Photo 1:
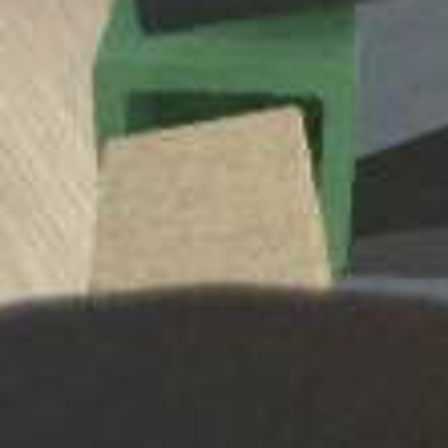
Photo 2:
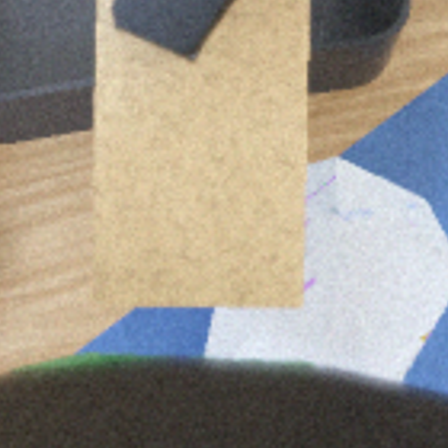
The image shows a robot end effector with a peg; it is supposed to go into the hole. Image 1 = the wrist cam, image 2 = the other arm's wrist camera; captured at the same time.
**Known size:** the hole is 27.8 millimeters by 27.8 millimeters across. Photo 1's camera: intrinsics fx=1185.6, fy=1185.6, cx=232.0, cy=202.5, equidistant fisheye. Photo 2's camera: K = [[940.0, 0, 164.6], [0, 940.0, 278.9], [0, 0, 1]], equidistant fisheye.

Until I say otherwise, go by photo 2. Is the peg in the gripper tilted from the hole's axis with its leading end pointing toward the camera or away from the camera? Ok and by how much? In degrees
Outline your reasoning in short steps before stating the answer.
If it were straight, the peg would be seen about 89° from end-on
It's seen about 84° from end-on
Its back end leans 89 - 84 = 5° toward the camera, so its leading end points away from the camera
So: 5 deg away
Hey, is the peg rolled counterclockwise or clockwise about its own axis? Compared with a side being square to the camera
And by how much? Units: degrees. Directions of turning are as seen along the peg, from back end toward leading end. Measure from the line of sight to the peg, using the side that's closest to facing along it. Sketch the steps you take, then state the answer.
Across its leading end, its midline runs from [98, 295] to [290, 298]
Square to the camera, that would run from [98, 294] to [290, 298]
So it's rolled about 2° counterclockwise
So: 2 deg counterclockwise
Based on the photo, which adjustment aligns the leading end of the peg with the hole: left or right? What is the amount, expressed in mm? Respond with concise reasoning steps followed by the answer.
Leading end at [194, 296], hole at [176, 366]
Gap along the axis ≈ 9.5 mm
Pushed straight in, it lands at [192, 366]
Its miss has a component of 15.8 px right
Scale that way ≈ 7.32 px/mm
Offset = 15.8 / 7.32 = 2.2 mm
So: 2.2 mm left
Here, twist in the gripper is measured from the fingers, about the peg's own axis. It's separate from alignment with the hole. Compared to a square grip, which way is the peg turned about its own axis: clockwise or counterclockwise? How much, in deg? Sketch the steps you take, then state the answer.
Across its leading end, its midline runs from [98, 295] to [290, 298]
Square in the fingers, that would run from [101, 293] to [291, 300]
So it's rolled about 11° counterclockwise
So: 11 deg counterclockwise
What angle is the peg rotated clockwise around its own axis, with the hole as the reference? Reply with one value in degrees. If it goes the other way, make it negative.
-11
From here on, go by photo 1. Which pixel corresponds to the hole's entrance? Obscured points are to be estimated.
[224, 174]
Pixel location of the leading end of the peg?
[219, 202]
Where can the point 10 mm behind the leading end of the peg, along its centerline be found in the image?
[221, 249]
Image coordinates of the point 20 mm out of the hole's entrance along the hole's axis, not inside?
[214, 264]
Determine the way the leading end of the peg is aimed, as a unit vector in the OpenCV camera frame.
[-0.03, -0.60, 0.80]
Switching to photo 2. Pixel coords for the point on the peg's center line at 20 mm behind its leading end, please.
[197, 149]
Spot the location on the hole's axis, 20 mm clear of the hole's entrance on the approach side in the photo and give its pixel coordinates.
[180, 220]
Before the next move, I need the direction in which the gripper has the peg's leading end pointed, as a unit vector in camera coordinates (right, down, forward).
[-0.02, 1.00, 0.08]
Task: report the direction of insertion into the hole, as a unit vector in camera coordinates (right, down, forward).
[-0.03, 1.00, -0.01]
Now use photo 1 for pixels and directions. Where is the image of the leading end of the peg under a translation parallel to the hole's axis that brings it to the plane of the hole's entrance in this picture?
[224, 161]
